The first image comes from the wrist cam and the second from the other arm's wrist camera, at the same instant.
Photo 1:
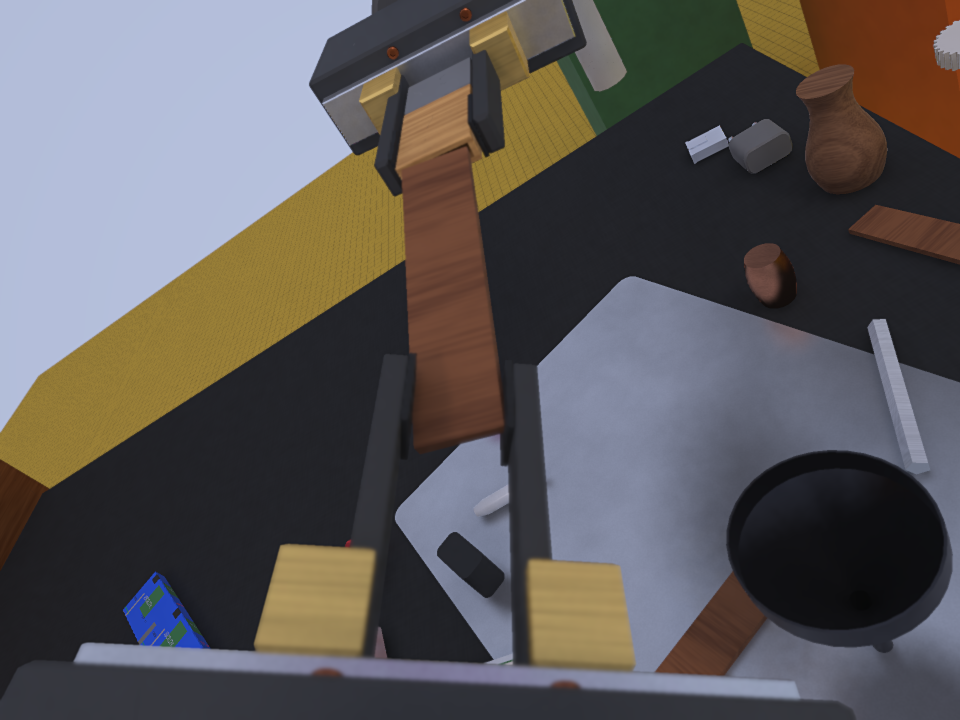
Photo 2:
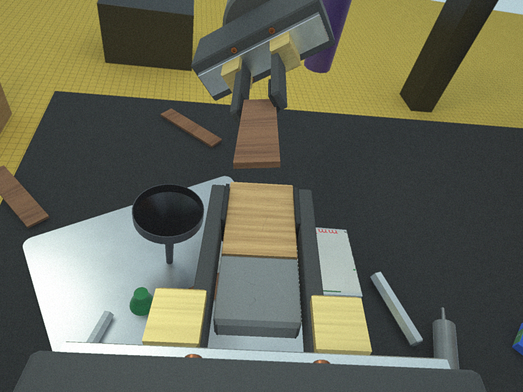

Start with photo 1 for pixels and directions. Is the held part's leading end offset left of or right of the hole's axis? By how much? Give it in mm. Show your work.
Tip at [435, 161], hole at [438, 164]
Gap along the axis ≈ 11.0 mm
Pushed straight in, it lands at [436, 145]
Its miss has a component of 3.0 px left
Scale that way ≈ 3.04 px/mm
Offset = 3.0 / 3.04 = 1.0 mm
Answer: 1.0 mm left

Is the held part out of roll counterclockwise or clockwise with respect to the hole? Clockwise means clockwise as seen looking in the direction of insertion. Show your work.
Across its tip, its midline runs from [403, 173] to [468, 150]
Matched to the hole, that would run from [405, 175] to [467, 147]
So it's rolled about 5° clockwise
Answer: Clockwise

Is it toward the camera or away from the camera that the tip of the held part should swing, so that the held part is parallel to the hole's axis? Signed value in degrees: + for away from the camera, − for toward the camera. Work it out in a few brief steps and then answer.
Tip at [435, 161]
50 mm back along its center line: [446, 280]
If it were straight, that would be at [428, 255]
The difference has a component of 25.8 px away from the camera
At about 3.02 px/mm, that's 25.8 / 3.02 = 8.5 mm
Its rear end leans asin(8.5 / 50) = 10° that way, so its tip points toward the camera
Answer: +10

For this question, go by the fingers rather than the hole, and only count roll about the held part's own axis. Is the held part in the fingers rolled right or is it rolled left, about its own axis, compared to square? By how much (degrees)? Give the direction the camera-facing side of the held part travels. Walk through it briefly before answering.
Across its tip, its midline runs from [403, 173] to [468, 150]
Square in the fingers, that would run from [400, 161] to [470, 162]
So it's rolled about 24° left
Answer: 24 degrees left

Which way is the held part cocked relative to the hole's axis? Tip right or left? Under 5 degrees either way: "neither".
Left

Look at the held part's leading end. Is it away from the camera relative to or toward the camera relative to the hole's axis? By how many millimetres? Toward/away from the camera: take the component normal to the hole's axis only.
6.7 mm toward

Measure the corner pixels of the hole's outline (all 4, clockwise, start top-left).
[402, 171], [467, 142], [474, 156], [411, 185]

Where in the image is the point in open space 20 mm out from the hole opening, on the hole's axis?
[436, 195]

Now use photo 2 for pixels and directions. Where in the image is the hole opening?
[261, 190]

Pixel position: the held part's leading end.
[256, 165]

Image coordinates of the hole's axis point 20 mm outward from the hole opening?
[262, 163]

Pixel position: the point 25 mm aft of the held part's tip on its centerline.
[257, 143]

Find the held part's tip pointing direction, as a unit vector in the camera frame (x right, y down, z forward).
[-0.01, 0.52, -0.85]

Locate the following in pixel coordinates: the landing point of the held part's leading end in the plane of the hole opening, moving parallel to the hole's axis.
[256, 180]

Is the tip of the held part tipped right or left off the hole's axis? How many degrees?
0 degrees
